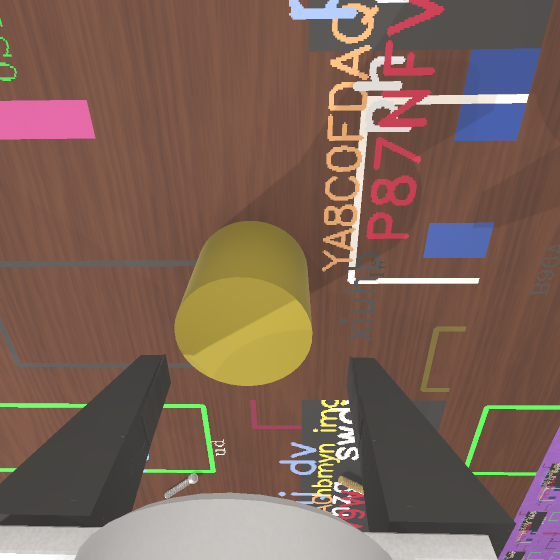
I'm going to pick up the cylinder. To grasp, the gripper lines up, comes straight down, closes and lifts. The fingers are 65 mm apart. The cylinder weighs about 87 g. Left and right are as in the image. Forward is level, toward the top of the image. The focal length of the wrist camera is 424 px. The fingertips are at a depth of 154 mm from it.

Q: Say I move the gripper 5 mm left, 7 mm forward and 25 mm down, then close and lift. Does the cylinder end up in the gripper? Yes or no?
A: Yes
